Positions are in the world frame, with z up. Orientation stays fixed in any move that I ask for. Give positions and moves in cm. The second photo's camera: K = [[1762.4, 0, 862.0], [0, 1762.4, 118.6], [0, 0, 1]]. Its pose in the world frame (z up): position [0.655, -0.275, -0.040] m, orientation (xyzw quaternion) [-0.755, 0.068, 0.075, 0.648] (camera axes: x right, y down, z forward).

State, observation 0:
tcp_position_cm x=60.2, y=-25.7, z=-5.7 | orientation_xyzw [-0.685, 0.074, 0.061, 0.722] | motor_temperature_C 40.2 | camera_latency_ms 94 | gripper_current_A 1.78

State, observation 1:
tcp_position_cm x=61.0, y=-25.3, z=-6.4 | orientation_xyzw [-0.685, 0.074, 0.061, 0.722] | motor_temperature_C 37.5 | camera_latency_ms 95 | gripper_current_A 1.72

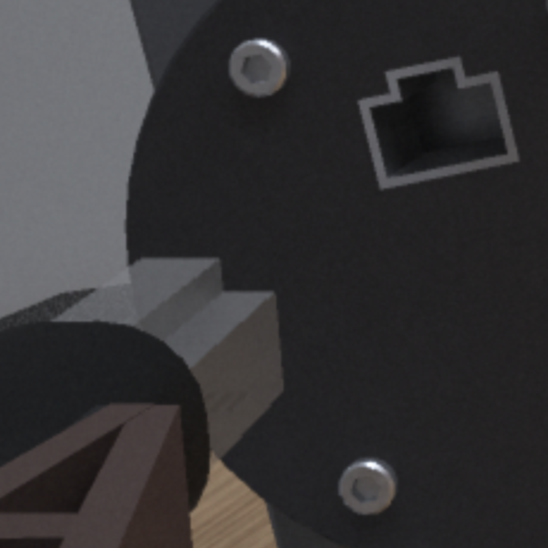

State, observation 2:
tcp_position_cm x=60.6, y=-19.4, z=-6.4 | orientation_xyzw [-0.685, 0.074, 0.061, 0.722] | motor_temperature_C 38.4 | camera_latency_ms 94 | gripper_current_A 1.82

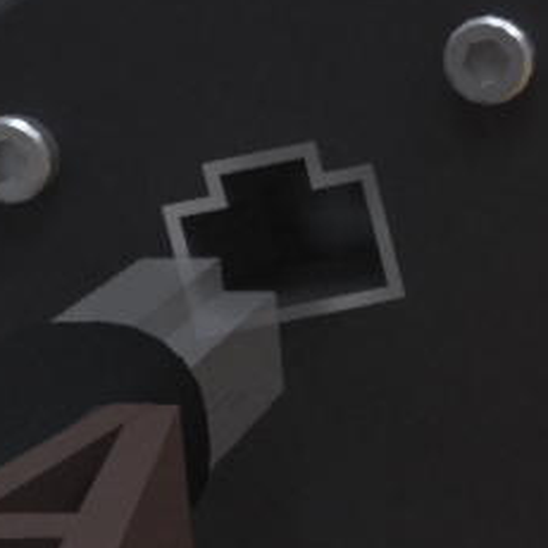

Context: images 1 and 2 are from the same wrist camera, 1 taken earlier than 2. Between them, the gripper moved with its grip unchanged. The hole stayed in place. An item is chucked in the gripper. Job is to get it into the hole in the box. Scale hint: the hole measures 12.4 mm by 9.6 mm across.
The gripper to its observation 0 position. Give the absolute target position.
x=60.2, y=-25.7, z=-5.7
